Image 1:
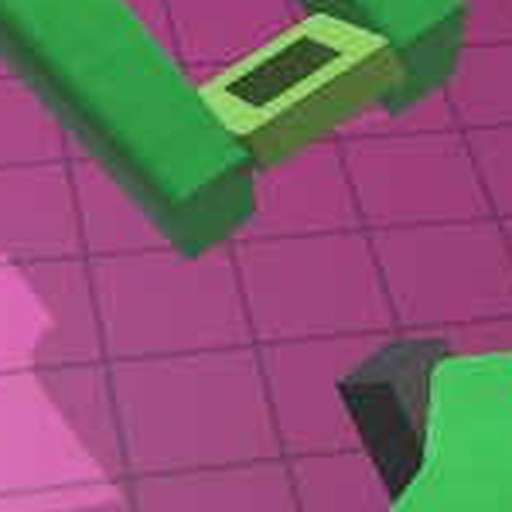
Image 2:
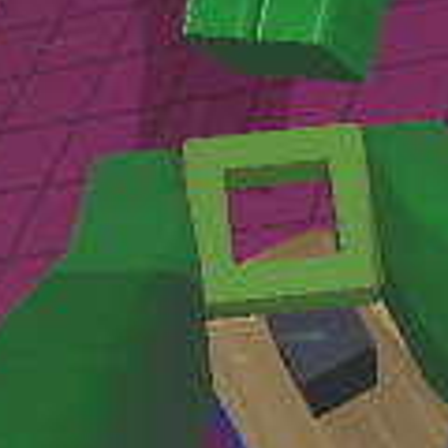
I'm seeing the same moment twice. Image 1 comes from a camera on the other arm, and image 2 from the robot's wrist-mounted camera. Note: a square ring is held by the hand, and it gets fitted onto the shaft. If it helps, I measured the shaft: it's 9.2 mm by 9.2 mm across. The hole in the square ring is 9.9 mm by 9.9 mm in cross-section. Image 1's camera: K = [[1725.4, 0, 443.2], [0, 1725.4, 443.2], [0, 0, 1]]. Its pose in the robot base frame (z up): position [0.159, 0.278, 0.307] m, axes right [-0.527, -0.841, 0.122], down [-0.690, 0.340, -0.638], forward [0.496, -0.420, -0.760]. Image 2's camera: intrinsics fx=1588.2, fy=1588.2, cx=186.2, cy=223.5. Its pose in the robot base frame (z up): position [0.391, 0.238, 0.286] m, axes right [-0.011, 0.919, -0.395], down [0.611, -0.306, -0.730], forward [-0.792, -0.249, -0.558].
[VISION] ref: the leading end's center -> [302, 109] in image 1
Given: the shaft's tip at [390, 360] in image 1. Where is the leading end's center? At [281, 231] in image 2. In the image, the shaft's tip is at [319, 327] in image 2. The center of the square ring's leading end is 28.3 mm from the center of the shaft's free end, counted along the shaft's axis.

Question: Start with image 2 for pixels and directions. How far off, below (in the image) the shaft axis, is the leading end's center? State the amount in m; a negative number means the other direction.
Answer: -0.0039
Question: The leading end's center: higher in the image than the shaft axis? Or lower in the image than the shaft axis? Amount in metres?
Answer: 0.0039 m higher
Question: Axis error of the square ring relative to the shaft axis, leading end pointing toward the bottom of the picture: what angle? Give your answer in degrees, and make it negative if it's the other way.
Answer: 11.2
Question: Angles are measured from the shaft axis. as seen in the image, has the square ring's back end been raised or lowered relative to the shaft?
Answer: it's been raised.
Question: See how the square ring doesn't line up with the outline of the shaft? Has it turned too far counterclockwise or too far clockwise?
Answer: clockwise
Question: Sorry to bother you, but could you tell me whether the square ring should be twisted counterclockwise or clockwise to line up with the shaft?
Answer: Counterclockwise
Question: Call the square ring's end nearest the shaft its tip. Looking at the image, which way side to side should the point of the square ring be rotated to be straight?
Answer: Right
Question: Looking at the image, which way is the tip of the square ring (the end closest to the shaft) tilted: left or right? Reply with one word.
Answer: left
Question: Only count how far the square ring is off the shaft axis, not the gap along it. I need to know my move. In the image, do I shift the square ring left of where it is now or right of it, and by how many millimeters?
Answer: Right of it, 2.3 mm
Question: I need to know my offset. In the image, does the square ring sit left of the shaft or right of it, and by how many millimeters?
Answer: Left of it, 2.3 mm
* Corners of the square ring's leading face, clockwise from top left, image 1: [201, 137], [337, 48], [409, 79], [262, 176]
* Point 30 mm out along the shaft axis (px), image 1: [265, 101]
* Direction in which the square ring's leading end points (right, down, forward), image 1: [0.40, 0.74, 0.55]
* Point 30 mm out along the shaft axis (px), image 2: [305, 267]
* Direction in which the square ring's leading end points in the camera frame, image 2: [0.05, 0.43, 0.90]
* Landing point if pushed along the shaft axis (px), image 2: [297, 293]
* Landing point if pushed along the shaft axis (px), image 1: [419, 358]
